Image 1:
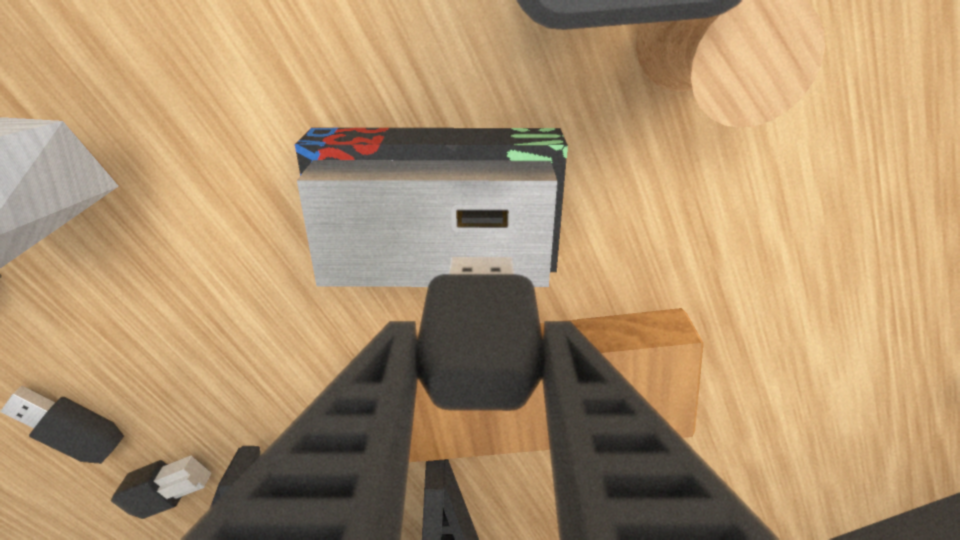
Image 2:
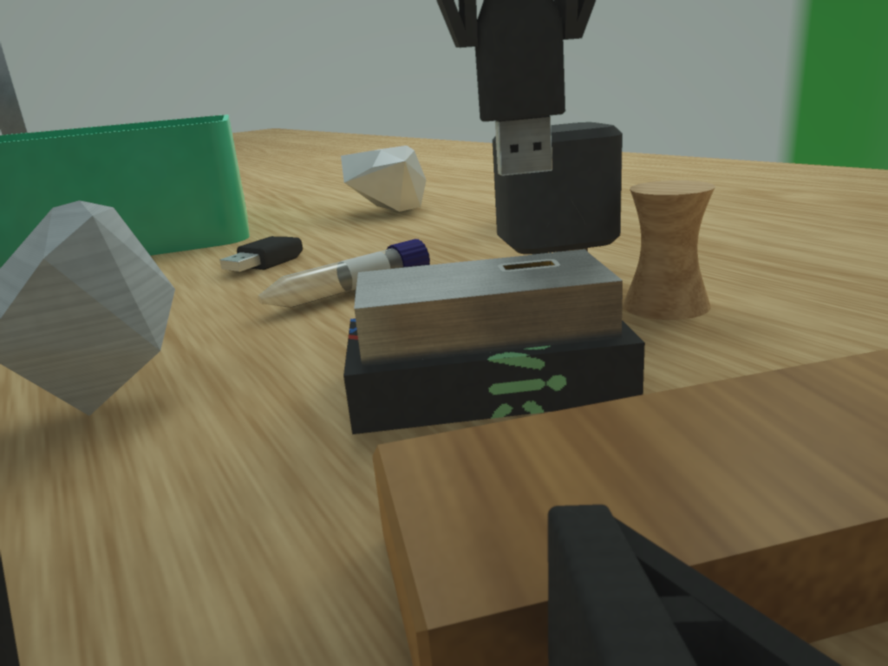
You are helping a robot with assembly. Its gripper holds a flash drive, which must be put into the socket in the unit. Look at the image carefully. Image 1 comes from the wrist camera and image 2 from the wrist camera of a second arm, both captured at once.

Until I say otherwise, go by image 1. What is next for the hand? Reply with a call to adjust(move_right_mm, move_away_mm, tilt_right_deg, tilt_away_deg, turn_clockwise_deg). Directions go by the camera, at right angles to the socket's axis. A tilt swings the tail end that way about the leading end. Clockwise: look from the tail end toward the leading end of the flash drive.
adjust(0.1, 0.1, 0, 4, 0)
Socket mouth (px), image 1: (482, 218)
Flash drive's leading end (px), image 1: (481, 266)
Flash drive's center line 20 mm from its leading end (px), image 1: (480, 321)
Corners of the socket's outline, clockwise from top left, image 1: (456, 209), (508, 209), (508, 227), (456, 227)
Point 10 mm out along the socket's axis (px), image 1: (482, 238)
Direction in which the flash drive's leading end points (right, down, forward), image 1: [0.01, -0.46, 0.89]
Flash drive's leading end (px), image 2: (525, 172)
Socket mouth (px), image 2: (528, 265)
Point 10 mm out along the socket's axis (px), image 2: (527, 224)
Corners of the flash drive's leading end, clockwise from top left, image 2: (498, 174), (548, 169), (552, 170), (501, 175)
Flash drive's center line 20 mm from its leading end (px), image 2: (520, 80)
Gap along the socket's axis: 22.3 mm
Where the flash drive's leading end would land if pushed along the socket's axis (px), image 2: (528, 265)
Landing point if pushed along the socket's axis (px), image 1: (481, 218)
